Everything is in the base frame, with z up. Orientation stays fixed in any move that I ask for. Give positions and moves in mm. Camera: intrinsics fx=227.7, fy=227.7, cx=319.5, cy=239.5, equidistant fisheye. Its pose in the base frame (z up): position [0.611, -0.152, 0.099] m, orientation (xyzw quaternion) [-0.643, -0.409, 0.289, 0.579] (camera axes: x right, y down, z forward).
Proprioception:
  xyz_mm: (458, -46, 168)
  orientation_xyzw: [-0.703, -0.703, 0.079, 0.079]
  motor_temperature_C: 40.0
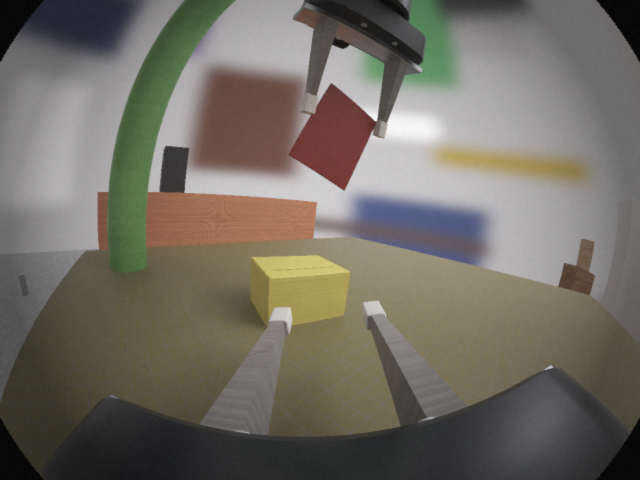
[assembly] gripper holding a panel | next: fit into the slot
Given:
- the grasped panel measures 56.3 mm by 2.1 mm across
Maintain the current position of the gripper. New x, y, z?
(458, -46, 168)
